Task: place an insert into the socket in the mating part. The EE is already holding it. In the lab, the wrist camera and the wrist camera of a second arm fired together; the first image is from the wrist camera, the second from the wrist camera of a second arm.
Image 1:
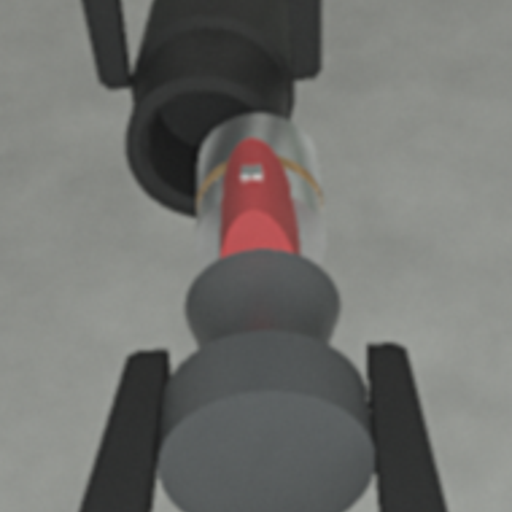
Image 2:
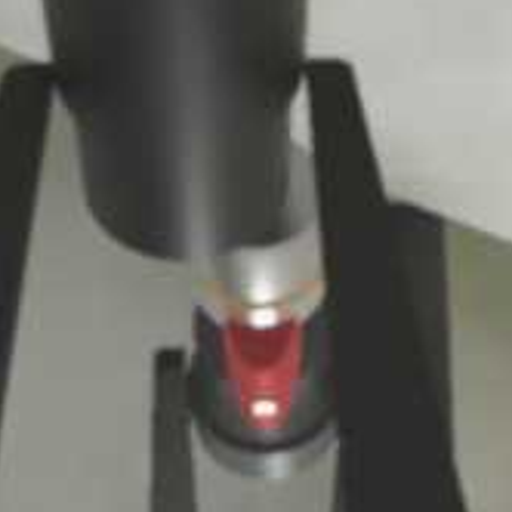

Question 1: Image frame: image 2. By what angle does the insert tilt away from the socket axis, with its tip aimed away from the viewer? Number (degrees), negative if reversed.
-5

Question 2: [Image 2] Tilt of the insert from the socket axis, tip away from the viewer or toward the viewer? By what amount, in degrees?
Toward, 5 deg

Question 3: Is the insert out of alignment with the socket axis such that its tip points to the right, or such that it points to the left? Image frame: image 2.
Left

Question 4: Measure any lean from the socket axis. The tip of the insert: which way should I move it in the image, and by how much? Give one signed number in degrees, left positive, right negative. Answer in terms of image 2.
-2°

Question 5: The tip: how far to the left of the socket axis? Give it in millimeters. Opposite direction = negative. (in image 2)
-8.8

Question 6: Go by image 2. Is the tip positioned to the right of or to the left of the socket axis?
Right
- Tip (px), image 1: (258, 162)
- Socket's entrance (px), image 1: (206, 150)
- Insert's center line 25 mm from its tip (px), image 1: (261, 256)
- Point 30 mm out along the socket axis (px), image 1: (193, 249)
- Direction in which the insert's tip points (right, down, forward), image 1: [-0.08, -0.64, 0.76]
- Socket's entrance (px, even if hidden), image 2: (186, 175)
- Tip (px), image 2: (254, 187)
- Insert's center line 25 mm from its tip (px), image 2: (260, 283)
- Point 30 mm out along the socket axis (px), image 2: (194, 307)
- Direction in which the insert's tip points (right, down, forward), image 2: [-0.04, -0.66, -0.75]
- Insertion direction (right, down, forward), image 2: [-0.01, -0.72, -0.70]
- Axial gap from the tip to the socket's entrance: 3.6 mm
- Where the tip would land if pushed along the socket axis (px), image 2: (254, 170)
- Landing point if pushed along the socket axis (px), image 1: (259, 152)

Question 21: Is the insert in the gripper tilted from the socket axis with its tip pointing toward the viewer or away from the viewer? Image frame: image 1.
Toward

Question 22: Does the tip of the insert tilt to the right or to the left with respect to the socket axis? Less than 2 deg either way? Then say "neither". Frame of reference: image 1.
Left

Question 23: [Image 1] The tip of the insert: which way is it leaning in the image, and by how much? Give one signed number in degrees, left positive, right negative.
3°
